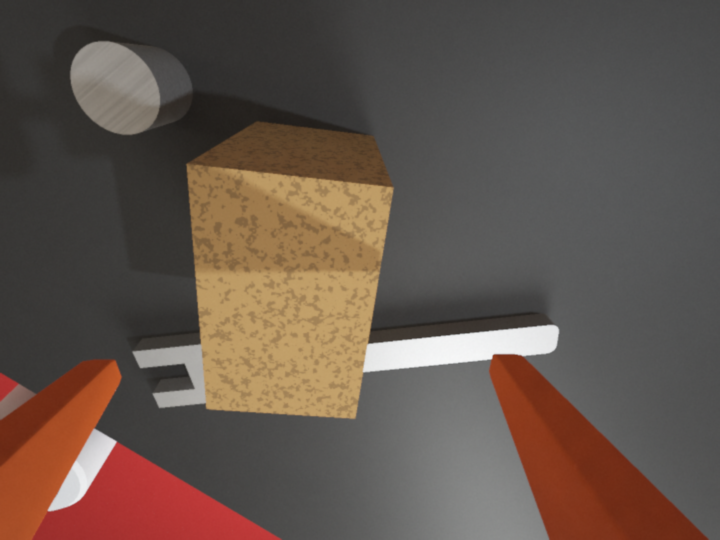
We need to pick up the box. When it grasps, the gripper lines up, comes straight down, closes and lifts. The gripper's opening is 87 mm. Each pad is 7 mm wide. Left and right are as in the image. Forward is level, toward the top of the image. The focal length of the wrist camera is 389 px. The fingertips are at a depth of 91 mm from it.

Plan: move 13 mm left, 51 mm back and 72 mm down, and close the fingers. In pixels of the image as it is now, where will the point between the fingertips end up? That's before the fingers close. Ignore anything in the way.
[299, 345]

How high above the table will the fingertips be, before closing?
64 mm

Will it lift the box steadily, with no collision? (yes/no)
yes
